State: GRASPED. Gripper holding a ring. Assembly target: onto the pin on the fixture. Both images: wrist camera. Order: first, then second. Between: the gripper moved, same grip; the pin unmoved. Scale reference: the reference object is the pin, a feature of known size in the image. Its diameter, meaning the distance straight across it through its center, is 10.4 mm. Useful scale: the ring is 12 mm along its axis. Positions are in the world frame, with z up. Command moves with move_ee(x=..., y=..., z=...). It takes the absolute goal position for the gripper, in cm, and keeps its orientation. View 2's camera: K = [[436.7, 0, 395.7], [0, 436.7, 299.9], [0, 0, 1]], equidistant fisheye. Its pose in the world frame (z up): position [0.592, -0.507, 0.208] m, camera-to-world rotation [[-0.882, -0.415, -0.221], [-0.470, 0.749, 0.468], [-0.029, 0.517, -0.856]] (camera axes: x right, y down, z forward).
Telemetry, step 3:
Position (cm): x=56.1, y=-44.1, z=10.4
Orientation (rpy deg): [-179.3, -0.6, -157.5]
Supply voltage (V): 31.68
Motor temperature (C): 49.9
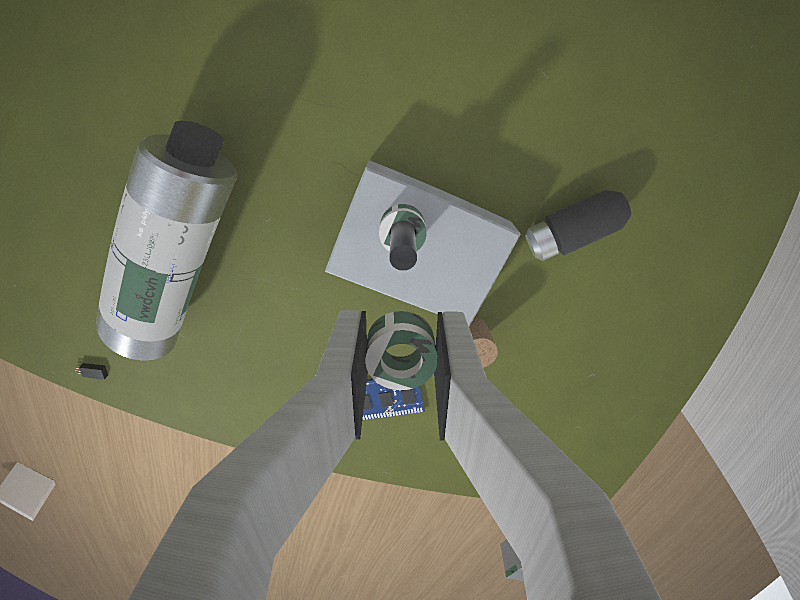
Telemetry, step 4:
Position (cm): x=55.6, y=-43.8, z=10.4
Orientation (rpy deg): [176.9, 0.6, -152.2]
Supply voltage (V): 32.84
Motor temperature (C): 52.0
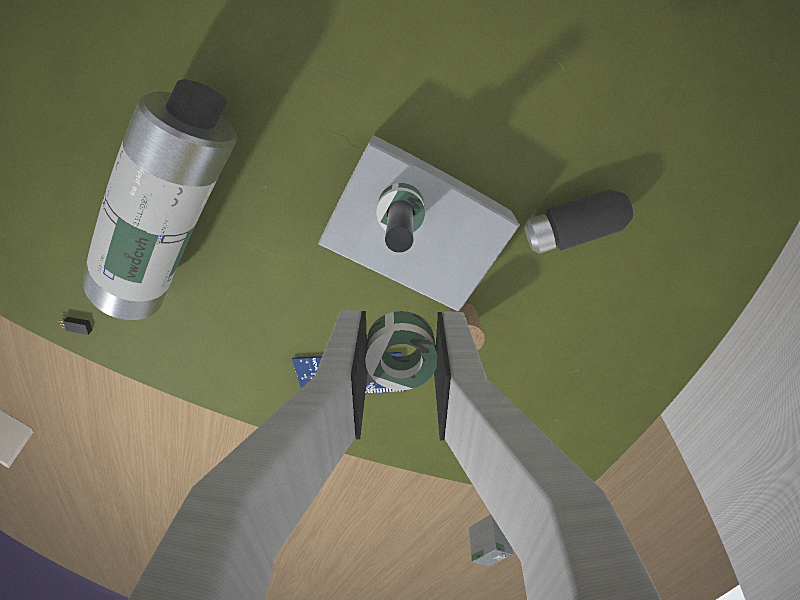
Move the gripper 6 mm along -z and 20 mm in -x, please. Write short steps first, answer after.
Now at x=55.6, y=-43.8, z=10.4
Move by x=-2.0, y=0.0, z=-0.6
x: 55.6 - 2.0 = 53.6
y: -43.8 + 0.0 = -43.8
z: 10.4 - 0.6 = 9.8
Answer: move_ee(x=53.6, y=-43.8, z=9.8)
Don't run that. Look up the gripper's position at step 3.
x=56.1, y=-44.1, z=10.4
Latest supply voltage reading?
32.84 V
